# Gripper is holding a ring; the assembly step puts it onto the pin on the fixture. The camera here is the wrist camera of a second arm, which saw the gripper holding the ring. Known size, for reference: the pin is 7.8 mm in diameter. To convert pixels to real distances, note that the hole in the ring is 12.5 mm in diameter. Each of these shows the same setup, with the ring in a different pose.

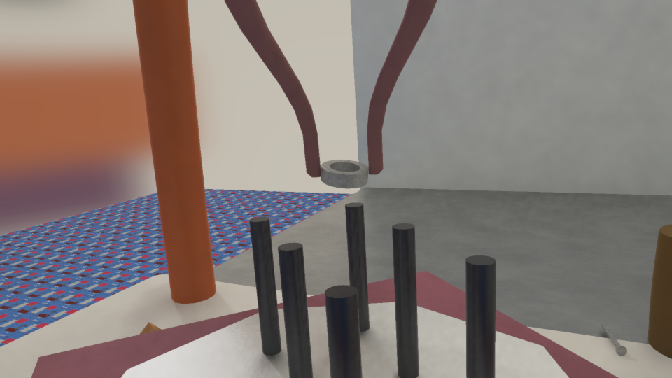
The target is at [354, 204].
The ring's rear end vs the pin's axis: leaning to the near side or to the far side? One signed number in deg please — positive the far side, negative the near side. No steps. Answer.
-9
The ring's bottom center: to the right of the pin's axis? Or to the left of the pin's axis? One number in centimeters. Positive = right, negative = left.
-0.36
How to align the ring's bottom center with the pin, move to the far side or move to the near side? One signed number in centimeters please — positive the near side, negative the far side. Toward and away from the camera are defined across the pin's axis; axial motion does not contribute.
-0.29
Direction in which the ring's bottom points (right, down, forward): [-0.06, 0.93, 0.36]

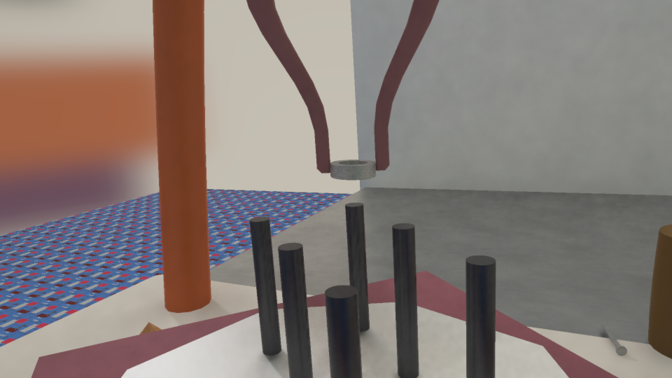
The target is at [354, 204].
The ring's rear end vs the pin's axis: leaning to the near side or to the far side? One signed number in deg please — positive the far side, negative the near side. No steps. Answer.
0
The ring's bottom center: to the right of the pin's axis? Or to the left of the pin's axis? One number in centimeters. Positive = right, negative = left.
0.02
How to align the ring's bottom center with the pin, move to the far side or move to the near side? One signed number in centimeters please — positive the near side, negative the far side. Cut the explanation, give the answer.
0.60
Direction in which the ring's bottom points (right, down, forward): [0.02, 0.98, 0.21]

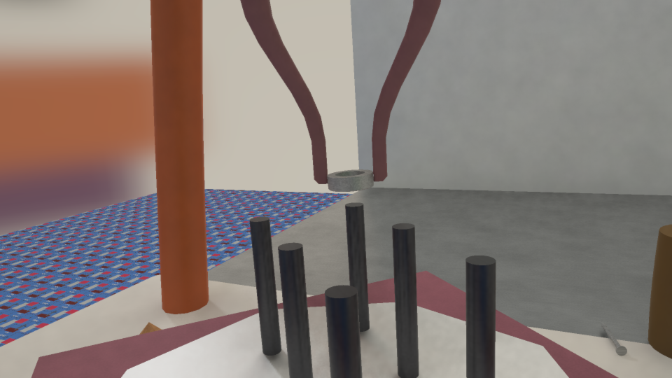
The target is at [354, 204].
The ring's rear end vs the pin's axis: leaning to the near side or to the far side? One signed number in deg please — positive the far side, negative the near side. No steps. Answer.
0
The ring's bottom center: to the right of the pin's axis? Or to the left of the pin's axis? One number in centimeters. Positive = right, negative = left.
-0.09
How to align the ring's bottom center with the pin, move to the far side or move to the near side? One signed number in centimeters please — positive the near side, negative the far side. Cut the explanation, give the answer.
0.29
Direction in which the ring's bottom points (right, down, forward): [0.09, 0.98, 0.20]

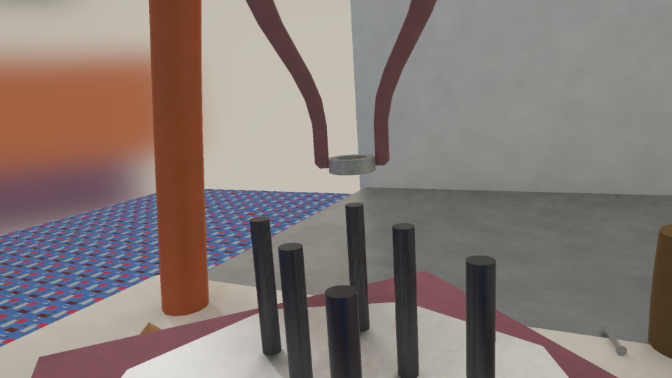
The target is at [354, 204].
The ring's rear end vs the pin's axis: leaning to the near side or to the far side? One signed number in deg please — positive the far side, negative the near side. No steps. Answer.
0
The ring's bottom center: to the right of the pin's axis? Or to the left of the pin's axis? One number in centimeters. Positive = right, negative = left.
0.00
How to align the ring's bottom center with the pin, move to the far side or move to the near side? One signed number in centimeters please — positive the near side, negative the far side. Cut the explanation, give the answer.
0.00
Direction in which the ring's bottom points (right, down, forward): [0.06, 0.98, 0.20]

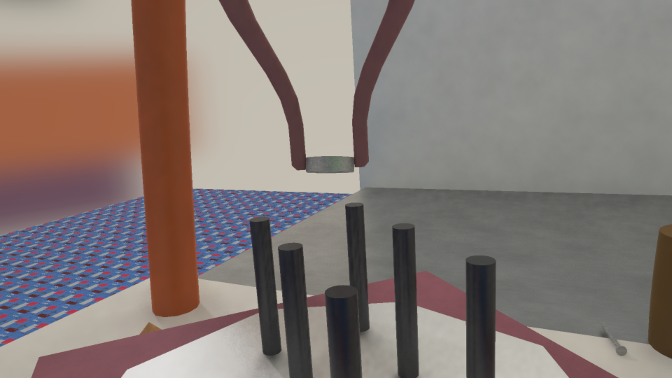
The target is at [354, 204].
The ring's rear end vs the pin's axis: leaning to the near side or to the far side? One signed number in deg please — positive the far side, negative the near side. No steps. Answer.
11
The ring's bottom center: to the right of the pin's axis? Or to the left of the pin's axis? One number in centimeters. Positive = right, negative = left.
-0.91
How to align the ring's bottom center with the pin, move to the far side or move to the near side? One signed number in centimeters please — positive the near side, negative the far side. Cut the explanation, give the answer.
-0.66
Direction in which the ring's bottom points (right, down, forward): [0.01, 1.00, 0.01]

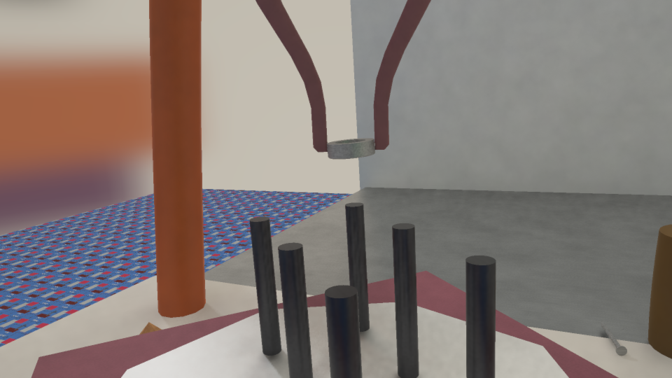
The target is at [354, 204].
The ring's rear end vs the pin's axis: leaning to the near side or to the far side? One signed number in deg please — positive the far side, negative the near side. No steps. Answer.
0
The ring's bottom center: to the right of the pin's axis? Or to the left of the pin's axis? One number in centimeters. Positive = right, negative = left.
0.00
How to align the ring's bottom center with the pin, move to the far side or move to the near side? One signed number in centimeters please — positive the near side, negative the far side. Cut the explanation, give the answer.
-0.10
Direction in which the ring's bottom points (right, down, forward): [0.10, 0.97, 0.20]

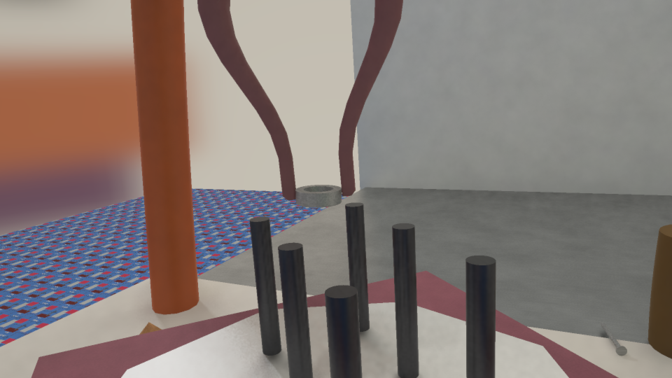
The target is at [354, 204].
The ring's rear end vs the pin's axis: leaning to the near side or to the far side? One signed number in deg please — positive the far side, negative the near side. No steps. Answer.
0
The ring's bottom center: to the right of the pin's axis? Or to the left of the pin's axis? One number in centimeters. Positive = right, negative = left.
-1.48
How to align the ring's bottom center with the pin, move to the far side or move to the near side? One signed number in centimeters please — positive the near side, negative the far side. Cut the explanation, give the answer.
0.20
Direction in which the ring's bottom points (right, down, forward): [0.02, 0.98, 0.20]

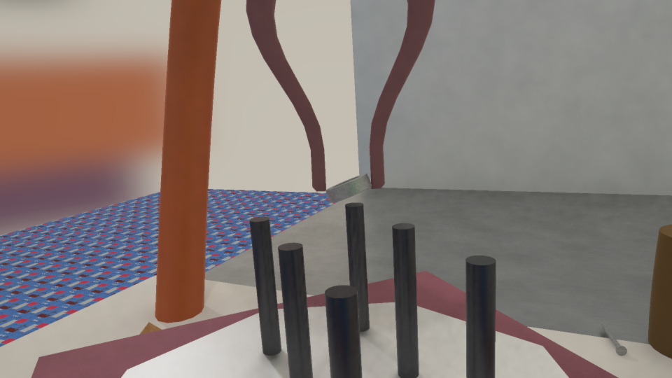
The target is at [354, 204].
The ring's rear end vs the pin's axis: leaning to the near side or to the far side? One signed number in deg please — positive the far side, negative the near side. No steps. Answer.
6
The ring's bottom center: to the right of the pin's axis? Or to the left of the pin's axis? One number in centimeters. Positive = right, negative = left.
-0.10
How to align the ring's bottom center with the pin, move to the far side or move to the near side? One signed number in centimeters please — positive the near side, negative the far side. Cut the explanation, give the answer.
0.49
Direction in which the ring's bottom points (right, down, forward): [0.38, 0.92, 0.08]
